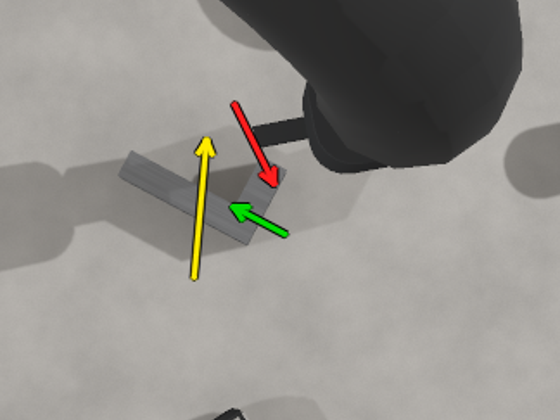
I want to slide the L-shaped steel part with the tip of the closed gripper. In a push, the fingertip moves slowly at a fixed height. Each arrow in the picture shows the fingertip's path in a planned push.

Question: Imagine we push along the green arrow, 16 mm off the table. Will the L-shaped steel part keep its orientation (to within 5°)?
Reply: Yes.
